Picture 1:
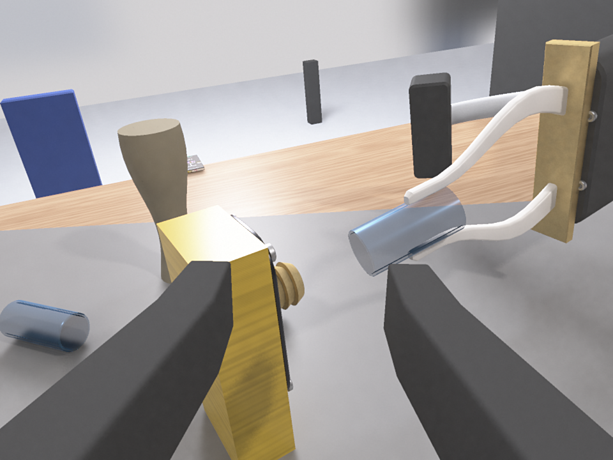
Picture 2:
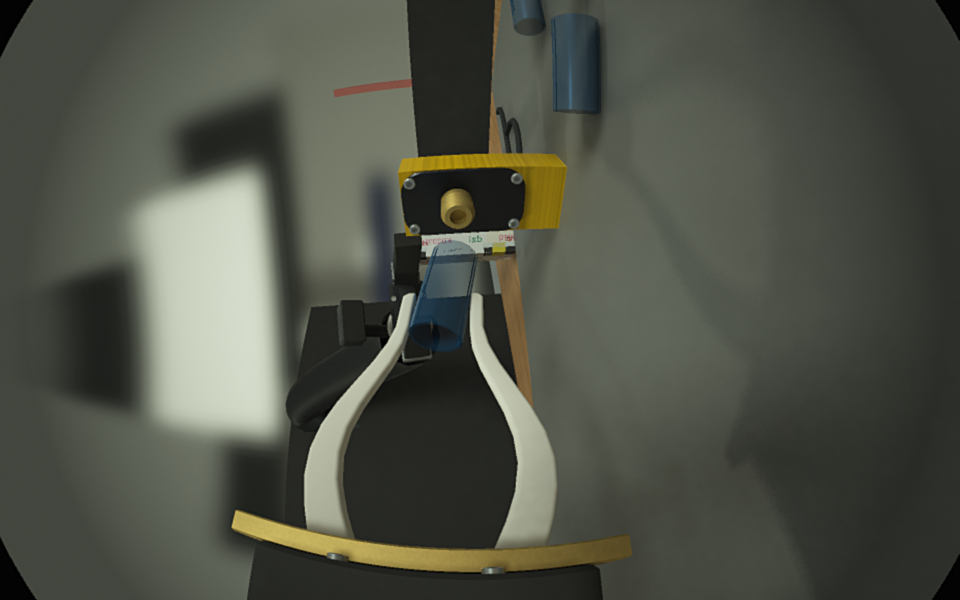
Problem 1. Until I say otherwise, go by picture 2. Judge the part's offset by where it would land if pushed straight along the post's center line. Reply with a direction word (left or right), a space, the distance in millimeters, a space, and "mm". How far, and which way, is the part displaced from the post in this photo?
left 3.3 mm

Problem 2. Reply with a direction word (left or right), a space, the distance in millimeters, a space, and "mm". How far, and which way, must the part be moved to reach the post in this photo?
right 3.3 mm

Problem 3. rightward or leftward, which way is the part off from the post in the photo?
leftward

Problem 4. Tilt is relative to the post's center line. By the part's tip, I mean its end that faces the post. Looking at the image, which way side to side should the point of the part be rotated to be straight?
Left

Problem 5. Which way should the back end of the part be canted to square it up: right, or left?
It should be canted right.

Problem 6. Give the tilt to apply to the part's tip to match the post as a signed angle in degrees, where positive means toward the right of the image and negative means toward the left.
-13°

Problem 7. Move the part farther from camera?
No

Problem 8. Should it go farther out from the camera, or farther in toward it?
Farther in toward the camera, 4.4 mm.

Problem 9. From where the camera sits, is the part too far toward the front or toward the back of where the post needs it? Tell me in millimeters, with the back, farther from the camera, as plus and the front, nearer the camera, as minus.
+4.4 mm

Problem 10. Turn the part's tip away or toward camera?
away

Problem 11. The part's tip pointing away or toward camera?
toward

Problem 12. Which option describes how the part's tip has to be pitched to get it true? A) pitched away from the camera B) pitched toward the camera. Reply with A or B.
A
